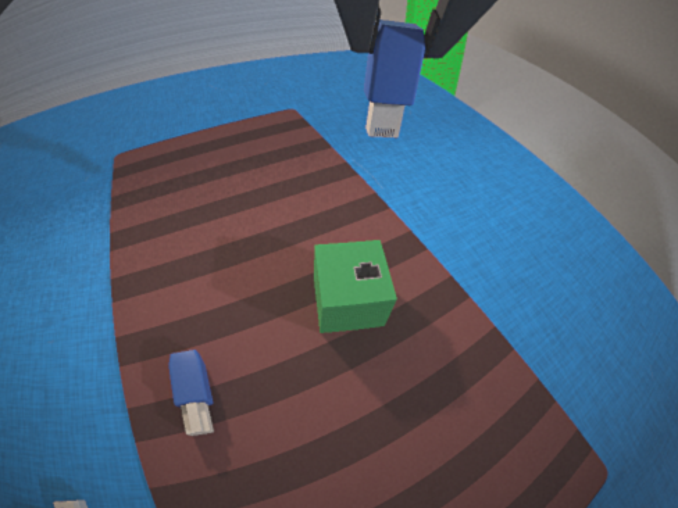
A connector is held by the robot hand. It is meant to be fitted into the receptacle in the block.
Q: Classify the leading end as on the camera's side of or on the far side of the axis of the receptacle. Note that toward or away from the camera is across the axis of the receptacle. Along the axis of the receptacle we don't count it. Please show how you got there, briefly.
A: Leading end at (381, 133), receptacle at (367, 272)
Gap along the axis ≈ 70.5 mm
Pushed straight in, it lands at (361, 247)
Its miss has a component of 22.7 px away from the camera
Scale that way ≈ 1.53 px/mm
Offset = 22.7 / 1.53 = 14.8 mm
Answer: far side
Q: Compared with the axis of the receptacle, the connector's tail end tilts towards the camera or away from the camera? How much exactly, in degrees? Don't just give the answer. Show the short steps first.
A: Leading end at (381, 133)
30 mm back along its center line: (394, 59)
If it were straight, that would be at (391, 59)
The difference has a component of 0.7 px away from the camera
At about 0.81 px/mm, that's 0.7 / 0.81 = 0.9 mm
Its tail end leans asin(0.9 / 30) = 2° that way, so its leading end points towards the camera
Answer: away, 2°
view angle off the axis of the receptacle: 35°
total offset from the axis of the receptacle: 16.0 mm
